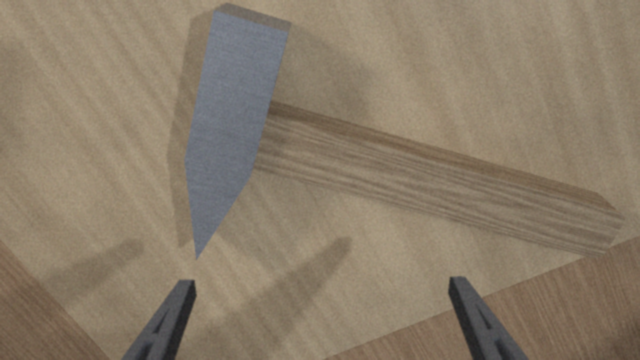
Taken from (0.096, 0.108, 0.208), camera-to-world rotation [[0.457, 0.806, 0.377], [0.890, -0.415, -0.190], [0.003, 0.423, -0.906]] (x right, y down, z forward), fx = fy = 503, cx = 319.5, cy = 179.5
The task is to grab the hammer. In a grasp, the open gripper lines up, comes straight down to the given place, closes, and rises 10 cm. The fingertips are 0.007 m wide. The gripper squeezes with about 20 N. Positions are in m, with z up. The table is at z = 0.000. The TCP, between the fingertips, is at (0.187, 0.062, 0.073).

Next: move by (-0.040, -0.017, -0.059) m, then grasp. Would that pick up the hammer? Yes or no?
No

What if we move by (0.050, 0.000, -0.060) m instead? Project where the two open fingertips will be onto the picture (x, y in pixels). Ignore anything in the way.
(281, 286) and (456, 284)

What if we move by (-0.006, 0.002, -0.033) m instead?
(211, 221) and (427, 218)
